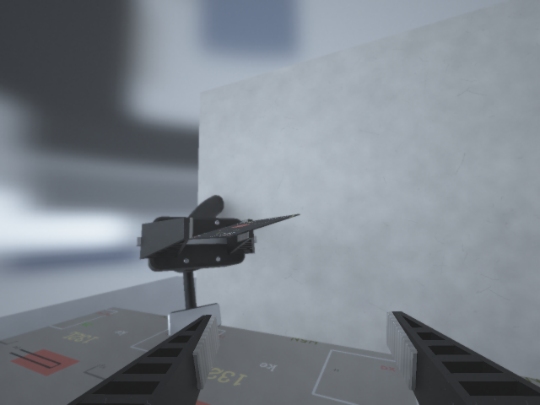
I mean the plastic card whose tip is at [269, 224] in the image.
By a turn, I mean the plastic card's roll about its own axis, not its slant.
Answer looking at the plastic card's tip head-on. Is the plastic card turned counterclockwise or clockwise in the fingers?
counterclockwise
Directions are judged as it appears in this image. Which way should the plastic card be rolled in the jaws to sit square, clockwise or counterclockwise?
clockwise
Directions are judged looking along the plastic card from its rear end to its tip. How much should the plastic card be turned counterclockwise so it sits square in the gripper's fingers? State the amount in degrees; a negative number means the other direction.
16.0
